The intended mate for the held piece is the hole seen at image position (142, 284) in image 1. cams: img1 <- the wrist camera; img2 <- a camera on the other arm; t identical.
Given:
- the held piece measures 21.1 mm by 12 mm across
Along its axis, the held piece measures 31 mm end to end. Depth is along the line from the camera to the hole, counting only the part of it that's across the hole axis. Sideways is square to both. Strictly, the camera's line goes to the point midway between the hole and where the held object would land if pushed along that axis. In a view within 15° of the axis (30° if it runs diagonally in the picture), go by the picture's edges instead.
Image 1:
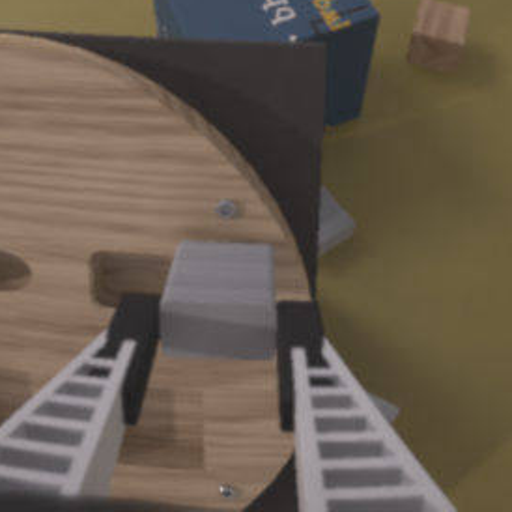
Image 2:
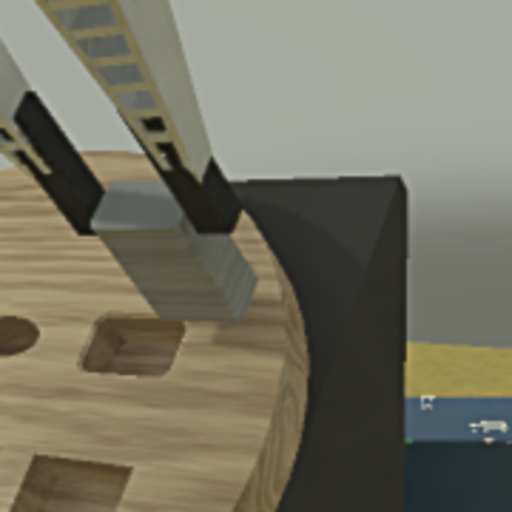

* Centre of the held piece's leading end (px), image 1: [225, 267]
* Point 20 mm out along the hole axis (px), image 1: [129, 325]
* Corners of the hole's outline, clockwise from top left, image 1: [91, 252], [194, 259], [194, 315], [94, 308]
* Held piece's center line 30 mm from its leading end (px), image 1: [218, 330]
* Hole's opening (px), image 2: [131, 344]
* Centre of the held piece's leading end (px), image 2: [207, 298]
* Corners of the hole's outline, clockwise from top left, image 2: [100, 314], [188, 318], [164, 376], [76, 369]
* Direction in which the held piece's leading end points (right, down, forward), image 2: [0.49, 0.50, 0.72]
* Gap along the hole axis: 6.3 mm
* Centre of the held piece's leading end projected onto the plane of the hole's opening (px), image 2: [219, 314]
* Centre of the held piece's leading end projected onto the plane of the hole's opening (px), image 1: [226, 256]
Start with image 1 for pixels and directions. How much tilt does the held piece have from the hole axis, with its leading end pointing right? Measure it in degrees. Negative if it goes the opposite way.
0
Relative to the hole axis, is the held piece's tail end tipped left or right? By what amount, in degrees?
0 deg
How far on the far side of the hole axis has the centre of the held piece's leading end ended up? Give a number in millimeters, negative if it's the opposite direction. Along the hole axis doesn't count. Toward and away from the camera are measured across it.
-12.5
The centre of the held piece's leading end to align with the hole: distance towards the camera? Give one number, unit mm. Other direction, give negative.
-12.5
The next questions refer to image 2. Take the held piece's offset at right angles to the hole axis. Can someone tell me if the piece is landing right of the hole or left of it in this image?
It's landing right of it.
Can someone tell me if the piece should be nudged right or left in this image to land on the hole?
It should be nudged left.
